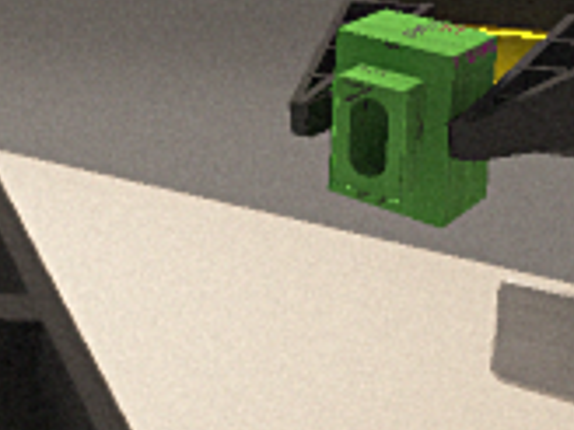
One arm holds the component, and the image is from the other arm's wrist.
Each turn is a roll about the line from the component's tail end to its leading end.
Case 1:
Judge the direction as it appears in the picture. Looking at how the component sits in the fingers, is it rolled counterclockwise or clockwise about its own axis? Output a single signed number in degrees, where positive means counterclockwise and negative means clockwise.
-9

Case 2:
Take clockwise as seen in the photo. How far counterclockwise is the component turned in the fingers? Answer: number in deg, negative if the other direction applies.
-9

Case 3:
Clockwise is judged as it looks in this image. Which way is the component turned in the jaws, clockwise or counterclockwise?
clockwise
